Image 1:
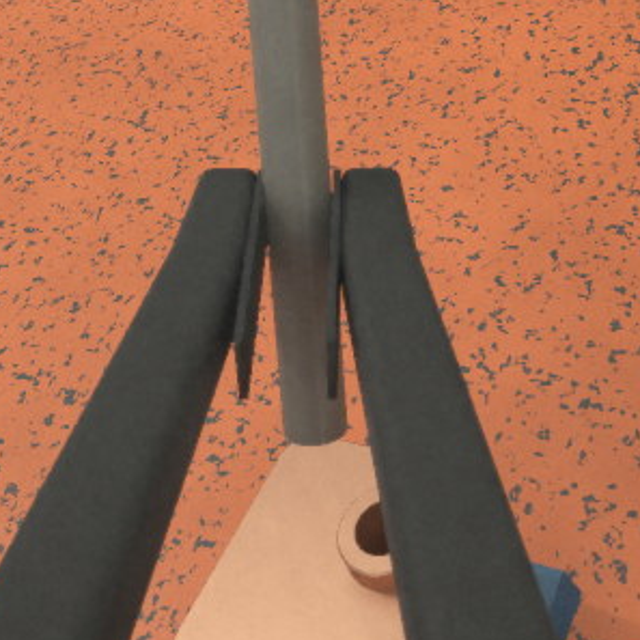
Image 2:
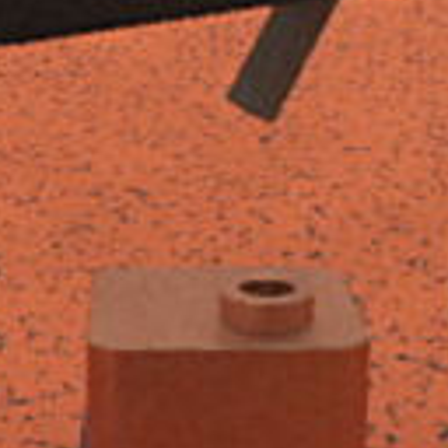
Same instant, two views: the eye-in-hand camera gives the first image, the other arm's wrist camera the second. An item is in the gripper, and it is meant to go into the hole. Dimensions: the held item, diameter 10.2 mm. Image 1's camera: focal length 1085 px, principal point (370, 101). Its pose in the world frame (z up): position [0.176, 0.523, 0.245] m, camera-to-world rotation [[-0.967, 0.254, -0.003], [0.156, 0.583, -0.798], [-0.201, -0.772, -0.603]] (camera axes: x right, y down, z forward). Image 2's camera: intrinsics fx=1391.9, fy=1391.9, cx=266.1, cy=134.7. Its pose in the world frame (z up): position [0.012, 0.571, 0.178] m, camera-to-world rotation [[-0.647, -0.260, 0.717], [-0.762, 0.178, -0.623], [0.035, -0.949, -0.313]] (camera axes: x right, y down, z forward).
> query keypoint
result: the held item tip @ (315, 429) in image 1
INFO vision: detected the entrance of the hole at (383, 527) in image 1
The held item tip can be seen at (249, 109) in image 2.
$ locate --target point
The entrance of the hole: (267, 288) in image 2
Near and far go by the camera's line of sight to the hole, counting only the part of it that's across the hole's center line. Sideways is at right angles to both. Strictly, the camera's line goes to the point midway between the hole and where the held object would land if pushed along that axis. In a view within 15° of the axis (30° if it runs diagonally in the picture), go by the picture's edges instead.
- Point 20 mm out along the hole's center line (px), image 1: (348, 460)
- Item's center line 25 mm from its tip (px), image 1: (304, 281)
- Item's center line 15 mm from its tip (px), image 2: (288, 37)
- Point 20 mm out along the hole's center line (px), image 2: (269, 184)
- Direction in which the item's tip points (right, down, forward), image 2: [-0.47, 0.87, 0.16]
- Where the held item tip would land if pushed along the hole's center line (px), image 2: (245, 290)
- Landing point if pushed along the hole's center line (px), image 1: (380, 550)
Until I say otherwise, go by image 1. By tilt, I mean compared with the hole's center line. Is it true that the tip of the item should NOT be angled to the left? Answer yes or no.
yes
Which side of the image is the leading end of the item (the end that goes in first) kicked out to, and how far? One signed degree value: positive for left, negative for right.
21.2°
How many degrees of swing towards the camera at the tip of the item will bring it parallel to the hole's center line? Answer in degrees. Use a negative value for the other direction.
-16.2
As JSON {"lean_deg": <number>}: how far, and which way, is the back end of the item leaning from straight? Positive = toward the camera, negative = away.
{"lean_deg": -16.2}
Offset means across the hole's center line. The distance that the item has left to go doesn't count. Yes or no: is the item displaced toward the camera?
Yes
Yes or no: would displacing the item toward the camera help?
No
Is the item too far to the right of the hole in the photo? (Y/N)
N
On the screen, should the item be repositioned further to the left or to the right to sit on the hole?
It should be repositioned further to the right.
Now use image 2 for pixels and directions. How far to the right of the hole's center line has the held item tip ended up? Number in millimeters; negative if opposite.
-4.1
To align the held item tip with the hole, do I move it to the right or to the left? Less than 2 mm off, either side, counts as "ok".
Right
